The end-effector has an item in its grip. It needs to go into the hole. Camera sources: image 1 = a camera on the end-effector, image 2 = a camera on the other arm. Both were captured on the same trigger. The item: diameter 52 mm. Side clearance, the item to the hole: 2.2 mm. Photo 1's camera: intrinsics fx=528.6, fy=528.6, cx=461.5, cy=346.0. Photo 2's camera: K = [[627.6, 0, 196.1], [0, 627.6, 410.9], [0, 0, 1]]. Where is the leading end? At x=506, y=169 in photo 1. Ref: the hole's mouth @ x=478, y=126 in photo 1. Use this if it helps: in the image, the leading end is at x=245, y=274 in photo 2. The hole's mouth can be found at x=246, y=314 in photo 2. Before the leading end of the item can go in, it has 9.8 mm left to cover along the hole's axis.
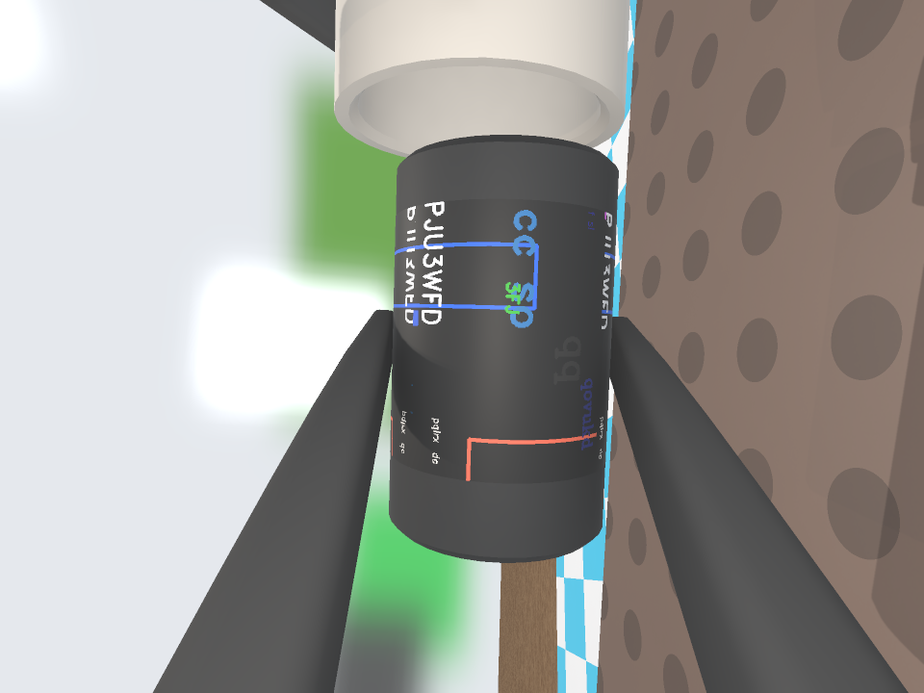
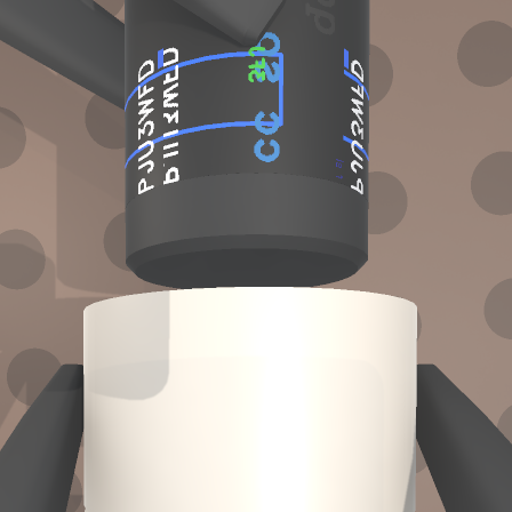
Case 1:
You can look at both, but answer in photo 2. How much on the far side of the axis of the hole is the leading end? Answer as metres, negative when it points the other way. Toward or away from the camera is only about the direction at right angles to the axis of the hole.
0.0070
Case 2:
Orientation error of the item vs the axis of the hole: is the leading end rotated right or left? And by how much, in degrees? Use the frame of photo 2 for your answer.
0°
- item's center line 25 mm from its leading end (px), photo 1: x=502, y=274
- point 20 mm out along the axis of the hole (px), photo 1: x=475, y=211
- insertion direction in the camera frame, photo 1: [0.03, -1.00, -0.06]
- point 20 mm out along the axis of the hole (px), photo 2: x=246, y=218
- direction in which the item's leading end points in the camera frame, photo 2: [0.00, 1.00, 0.03]
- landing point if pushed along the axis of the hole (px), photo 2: x=244, y=319
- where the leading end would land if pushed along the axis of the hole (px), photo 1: x=507, y=127
